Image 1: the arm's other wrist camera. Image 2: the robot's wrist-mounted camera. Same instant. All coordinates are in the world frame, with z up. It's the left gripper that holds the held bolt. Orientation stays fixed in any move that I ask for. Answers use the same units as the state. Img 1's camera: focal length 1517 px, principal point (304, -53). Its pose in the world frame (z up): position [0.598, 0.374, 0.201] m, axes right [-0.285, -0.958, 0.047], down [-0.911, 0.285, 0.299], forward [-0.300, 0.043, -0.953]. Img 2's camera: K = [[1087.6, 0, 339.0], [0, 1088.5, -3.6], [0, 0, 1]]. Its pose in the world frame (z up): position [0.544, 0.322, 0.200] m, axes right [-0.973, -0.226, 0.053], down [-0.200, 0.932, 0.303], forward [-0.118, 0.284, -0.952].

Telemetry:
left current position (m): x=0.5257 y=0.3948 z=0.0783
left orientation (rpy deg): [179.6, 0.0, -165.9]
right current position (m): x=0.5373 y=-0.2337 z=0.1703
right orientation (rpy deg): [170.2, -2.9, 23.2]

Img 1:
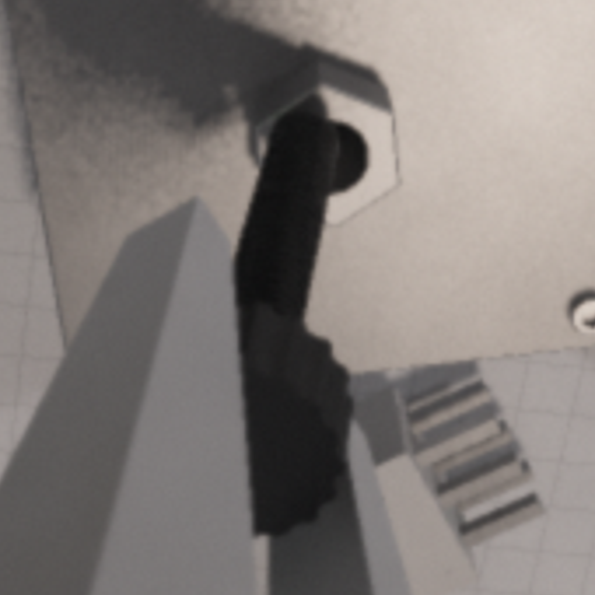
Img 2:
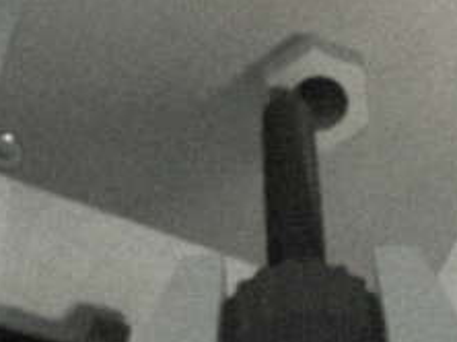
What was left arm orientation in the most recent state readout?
[179.6, 0.0, -165.9]
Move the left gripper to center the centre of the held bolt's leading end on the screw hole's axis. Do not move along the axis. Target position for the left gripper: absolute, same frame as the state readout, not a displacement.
x=0.5211 y=0.3932 z=0.0783
